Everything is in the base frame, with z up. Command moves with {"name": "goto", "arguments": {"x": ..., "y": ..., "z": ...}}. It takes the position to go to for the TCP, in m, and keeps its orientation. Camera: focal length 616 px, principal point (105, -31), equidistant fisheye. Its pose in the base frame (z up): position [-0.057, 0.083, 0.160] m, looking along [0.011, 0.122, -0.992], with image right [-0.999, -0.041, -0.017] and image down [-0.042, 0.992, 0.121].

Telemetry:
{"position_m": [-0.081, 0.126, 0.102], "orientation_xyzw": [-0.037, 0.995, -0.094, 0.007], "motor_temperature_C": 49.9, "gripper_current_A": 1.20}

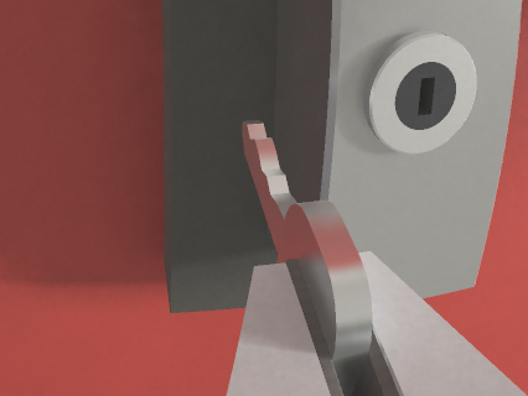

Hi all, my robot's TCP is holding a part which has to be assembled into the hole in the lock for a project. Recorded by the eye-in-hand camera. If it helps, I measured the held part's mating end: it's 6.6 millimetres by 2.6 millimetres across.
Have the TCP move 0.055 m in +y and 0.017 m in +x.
{"name": "goto", "arguments": {"x": -0.064, "y": 0.181, "z": 0.102}}
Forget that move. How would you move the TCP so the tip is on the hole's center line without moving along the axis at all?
{"name": "goto", "arguments": {"x": -0.114, "y": 0.122, "z": 0.102}}
